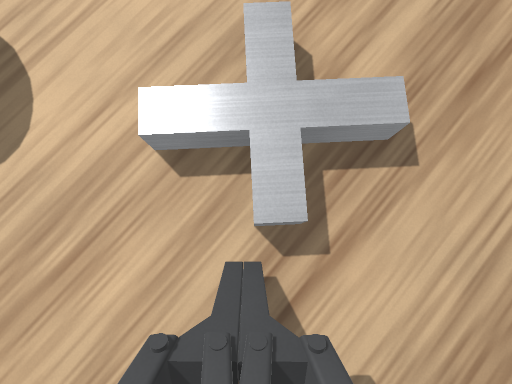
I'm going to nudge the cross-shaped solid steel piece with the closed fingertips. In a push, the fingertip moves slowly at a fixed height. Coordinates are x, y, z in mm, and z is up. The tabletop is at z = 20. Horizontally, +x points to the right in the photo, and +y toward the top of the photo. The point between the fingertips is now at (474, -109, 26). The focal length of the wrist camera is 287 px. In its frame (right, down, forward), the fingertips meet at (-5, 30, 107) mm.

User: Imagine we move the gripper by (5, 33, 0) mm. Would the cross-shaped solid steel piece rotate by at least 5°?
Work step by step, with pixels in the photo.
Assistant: The push goes from (243, 273) to (257, 185).
In the photo, it goes mostly up.
The center of mass is at (271, 115).
The push's line passes through the center of mass.
Pushing up, through the center of mass, slides it with almost no turn.
Answer: No.
